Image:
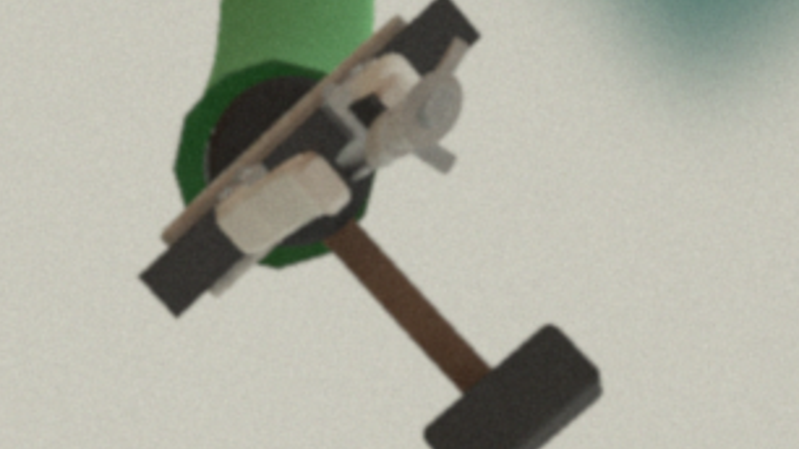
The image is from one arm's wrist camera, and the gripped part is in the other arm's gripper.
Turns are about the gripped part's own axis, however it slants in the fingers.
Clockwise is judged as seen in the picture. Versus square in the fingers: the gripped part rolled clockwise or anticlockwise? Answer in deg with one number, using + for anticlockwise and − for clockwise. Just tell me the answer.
16
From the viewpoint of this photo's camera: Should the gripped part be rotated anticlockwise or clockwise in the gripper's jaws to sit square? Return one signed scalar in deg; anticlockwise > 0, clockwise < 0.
-16
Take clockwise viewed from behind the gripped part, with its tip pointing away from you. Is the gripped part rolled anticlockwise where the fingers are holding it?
No
